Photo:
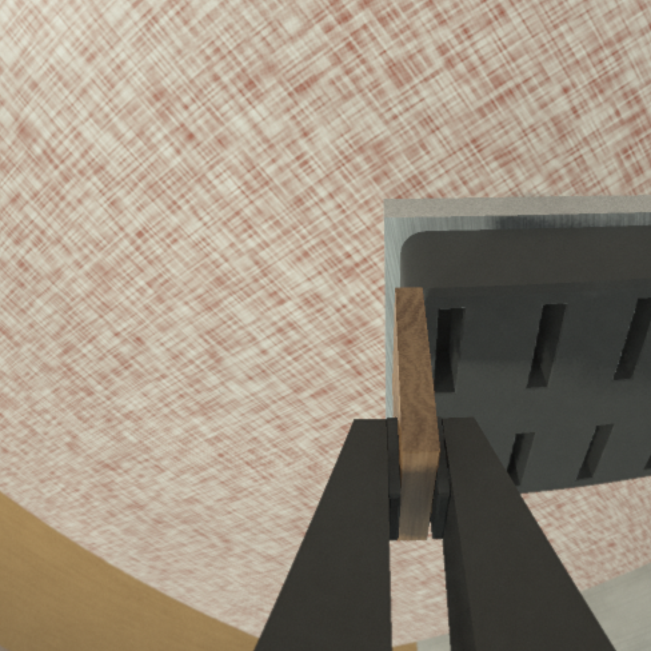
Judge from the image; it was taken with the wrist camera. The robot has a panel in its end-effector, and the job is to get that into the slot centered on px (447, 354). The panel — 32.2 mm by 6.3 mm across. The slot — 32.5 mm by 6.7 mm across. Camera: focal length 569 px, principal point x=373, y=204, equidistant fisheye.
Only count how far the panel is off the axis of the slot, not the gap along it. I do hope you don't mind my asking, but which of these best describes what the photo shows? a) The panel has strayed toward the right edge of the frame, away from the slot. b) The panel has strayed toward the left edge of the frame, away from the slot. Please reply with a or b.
b

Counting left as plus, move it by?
-10.3 mm

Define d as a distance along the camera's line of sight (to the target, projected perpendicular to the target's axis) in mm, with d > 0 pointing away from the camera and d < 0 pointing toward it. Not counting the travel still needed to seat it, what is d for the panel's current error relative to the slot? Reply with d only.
-17.3

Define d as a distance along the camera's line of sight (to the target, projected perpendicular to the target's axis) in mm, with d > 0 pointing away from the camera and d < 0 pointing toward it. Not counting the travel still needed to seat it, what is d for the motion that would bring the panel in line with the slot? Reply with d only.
17.3
